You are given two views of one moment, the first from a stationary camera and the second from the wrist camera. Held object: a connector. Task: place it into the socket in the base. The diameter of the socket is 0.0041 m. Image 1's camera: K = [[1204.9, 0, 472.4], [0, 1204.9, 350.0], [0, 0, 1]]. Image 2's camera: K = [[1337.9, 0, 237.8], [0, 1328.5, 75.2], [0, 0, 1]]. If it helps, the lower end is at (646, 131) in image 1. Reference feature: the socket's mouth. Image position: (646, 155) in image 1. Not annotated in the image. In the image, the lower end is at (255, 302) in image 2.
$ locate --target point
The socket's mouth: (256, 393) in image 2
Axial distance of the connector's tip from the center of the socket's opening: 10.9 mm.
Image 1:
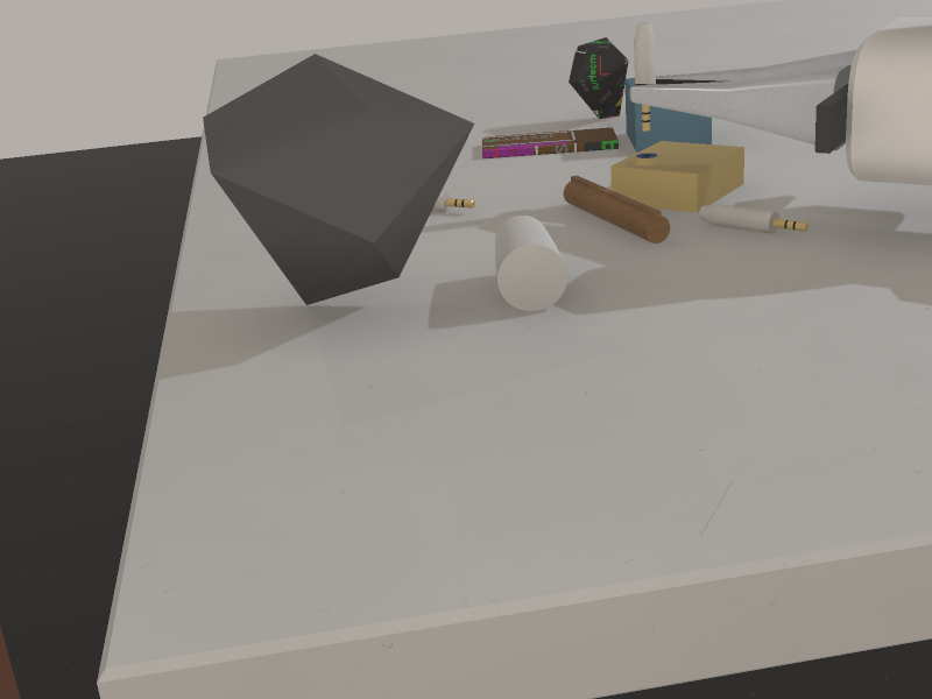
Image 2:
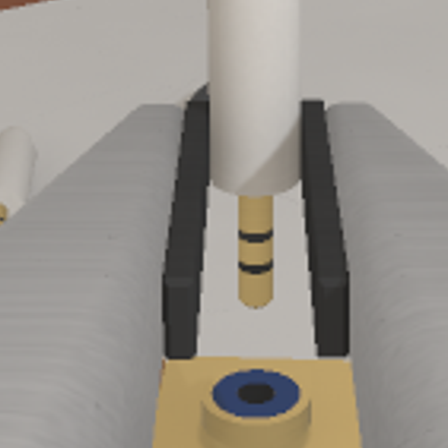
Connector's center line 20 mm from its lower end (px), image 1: (645, 85)
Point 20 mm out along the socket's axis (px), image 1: (645, 110)
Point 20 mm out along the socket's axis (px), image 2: (255, 222)
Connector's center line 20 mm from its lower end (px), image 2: (254, 122)
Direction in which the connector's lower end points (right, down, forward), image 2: [0.01, 0.95, 0.33]
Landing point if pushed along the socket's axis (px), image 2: (256, 394)
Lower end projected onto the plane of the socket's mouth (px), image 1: (647, 155)
